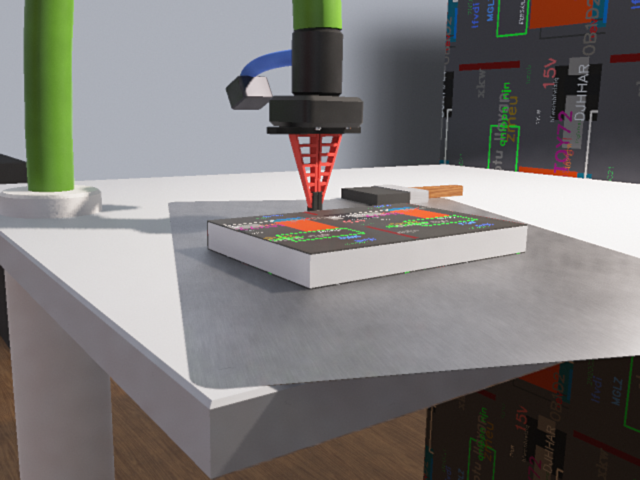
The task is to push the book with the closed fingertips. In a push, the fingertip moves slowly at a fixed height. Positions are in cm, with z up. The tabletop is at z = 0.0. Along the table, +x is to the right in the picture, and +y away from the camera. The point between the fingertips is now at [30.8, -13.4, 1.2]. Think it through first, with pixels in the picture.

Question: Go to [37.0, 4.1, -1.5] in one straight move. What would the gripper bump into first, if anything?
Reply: Path of the gripper's tip: [314, 211] to [370, 213]
Height above the table: 1.2 cm to -1.5 cm
After 8.3 cm, a finger hits the table at [344, 211].
Answer: The table
